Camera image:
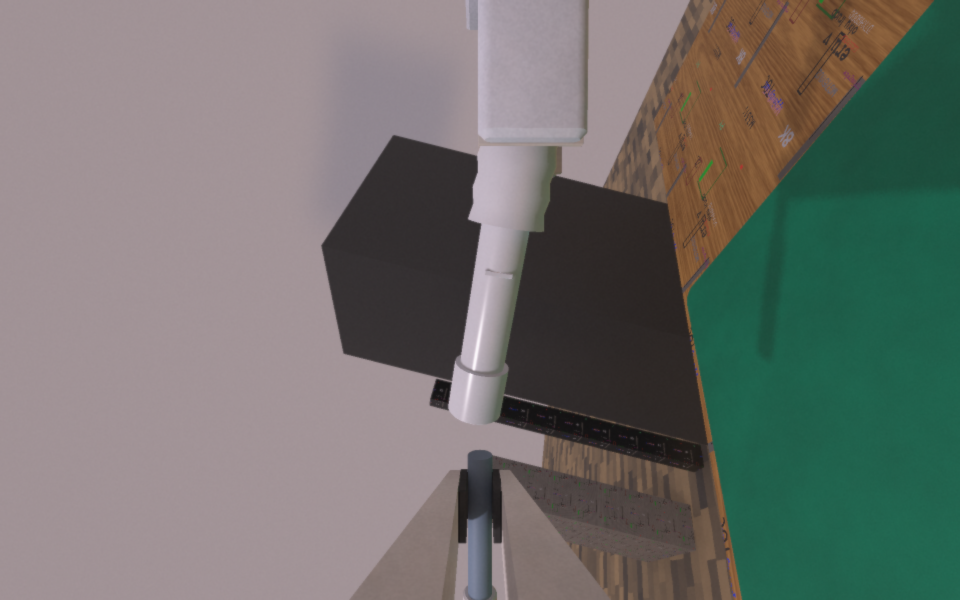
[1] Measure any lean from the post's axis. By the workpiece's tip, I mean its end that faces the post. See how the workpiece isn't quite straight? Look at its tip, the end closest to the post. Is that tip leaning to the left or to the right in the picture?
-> Left

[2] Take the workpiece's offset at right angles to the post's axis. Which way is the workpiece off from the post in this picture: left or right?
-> left

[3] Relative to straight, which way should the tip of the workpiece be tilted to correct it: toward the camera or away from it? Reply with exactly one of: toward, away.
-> toward

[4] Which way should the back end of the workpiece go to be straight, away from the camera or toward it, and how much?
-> Away from the camera, 13.8 degrees.

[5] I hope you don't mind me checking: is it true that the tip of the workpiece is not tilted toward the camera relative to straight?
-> Yes
